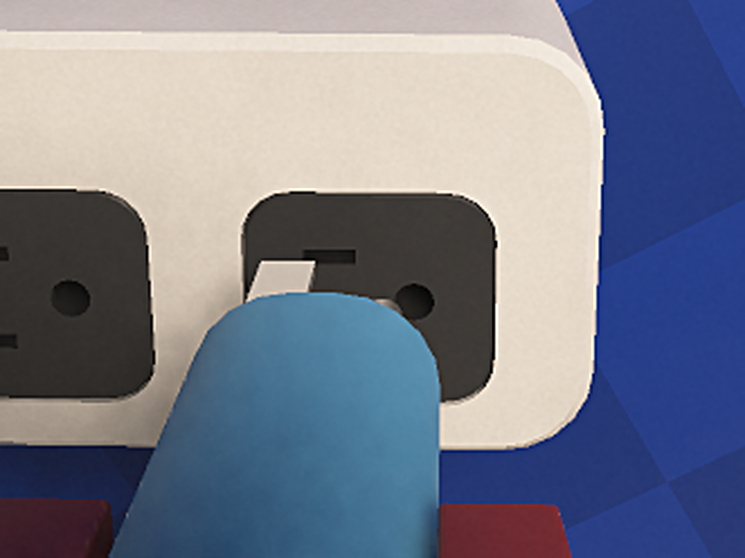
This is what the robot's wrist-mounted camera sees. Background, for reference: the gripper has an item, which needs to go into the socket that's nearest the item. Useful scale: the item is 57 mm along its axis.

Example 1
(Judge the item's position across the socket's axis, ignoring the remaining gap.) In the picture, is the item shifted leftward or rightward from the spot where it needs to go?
It's shifted leftward.
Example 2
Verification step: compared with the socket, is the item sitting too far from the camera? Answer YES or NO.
NO
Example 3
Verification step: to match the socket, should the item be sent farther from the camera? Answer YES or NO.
YES
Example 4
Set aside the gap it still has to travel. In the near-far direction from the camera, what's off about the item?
It's too near the camera.
